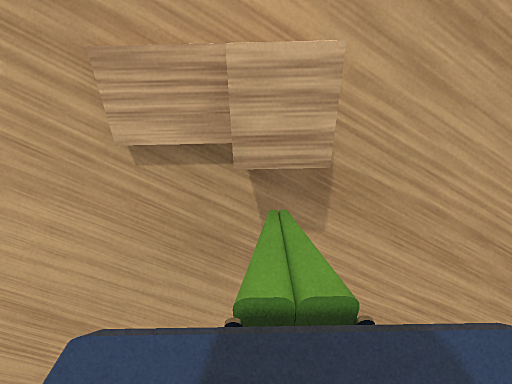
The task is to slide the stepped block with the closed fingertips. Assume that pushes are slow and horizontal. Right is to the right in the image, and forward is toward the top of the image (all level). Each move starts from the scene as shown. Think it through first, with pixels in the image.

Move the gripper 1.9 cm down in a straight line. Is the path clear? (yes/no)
Path of the gripper's tip: [277, 220] to [275, 201]
Height above the table: 3.1 cm to 1.2 cm
Nothing is in the way.
Answer: yes

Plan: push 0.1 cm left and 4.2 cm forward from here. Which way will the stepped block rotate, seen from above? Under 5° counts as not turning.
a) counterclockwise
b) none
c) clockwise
Center of mass: [245, 99]
Path: [277, 220] to [279, 141]
Looking along the push, its line passes 1.5 cm right of the center of mass.
Pushing on the right turns it counterclockwise.
Answer: a

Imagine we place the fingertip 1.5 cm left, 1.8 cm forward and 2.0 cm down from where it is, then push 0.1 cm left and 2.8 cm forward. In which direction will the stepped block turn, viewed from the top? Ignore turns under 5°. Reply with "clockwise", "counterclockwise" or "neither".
Center of mass: [245, 99]
Path: [248, 172] to [246, 120]
The line of the push goes through the center of mass.
That leaves almost no lever to turn it.
Answer: neither
